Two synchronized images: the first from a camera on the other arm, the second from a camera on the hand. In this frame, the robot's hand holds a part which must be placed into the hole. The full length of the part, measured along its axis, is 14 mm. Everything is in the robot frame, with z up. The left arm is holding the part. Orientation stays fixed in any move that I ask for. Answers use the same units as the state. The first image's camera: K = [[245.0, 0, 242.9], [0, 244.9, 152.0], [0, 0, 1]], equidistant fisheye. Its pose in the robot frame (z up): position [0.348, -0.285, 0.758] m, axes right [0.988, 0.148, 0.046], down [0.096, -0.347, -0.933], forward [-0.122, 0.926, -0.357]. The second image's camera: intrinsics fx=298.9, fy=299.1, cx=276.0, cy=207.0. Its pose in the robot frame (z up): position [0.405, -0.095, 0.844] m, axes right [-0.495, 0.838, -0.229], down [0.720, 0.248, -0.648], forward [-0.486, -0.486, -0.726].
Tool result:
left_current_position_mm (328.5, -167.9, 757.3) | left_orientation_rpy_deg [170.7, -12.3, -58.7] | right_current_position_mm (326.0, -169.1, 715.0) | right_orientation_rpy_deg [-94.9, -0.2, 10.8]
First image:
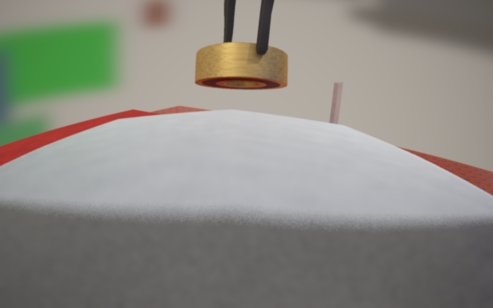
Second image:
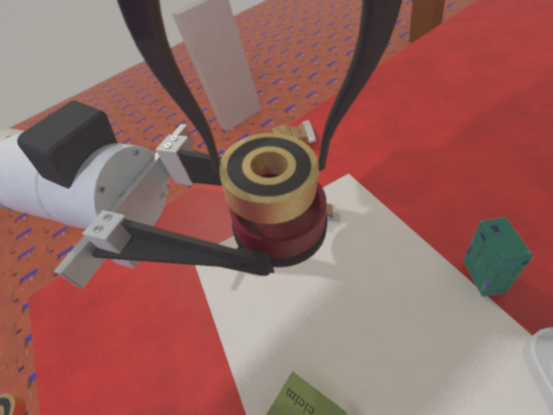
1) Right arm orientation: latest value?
[-94.9, -0.2, 10.8]

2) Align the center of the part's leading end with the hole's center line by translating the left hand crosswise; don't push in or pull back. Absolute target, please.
(324.3, -167.4, 757.1)

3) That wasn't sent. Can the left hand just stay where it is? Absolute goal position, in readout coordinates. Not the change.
(328.5, -167.9, 757.3)
